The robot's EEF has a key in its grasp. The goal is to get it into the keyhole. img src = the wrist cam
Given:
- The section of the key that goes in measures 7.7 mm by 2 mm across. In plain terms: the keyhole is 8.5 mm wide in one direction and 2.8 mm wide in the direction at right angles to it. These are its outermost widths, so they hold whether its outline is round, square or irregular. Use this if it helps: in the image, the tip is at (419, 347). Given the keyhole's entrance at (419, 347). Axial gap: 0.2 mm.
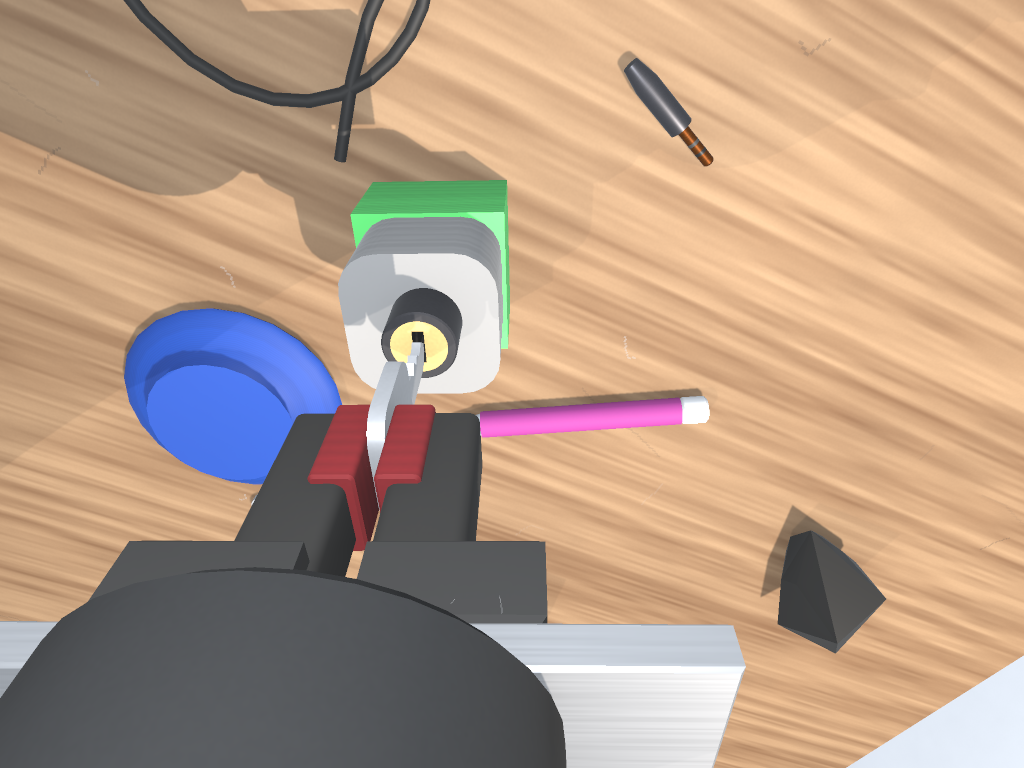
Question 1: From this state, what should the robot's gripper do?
It's lined up and straight, so slide it straight in.
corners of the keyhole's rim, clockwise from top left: (411, 331), (423, 331), (426, 362), (415, 362)
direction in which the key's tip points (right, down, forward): [0.02, -0.56, 0.83]
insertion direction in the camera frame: [0.02, -0.56, 0.83]
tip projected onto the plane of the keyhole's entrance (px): (419, 347)
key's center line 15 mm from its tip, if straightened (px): (409, 382)
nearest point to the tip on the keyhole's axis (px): (419, 347)
